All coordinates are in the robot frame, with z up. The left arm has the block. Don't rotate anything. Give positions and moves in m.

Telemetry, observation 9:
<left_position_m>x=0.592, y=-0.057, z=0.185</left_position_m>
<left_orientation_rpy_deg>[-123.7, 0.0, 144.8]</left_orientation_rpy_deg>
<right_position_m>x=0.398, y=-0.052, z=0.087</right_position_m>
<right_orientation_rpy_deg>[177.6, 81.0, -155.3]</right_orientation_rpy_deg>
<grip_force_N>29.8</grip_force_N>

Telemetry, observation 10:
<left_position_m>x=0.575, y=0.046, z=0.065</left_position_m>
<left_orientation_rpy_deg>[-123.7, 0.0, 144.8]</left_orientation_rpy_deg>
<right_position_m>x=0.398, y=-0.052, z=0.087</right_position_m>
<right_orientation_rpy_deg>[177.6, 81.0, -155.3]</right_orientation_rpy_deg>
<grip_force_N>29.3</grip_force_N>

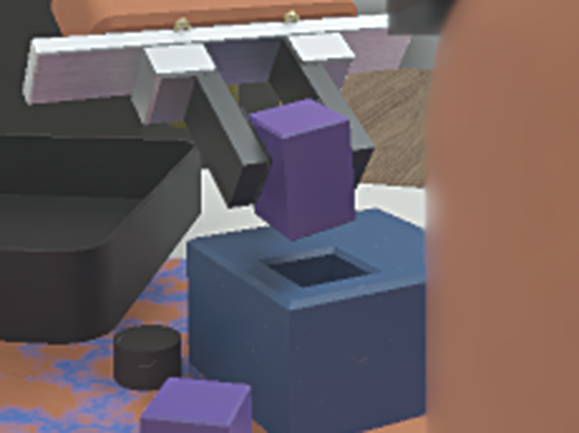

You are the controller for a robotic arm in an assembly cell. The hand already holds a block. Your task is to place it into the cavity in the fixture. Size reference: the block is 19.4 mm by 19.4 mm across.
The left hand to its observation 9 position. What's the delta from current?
x=0.017, y=-0.103, z=0.120
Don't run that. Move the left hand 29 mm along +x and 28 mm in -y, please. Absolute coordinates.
x=0.604, y=0.018, z=0.065
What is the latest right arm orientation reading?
[177.6, 81.0, -155.3]
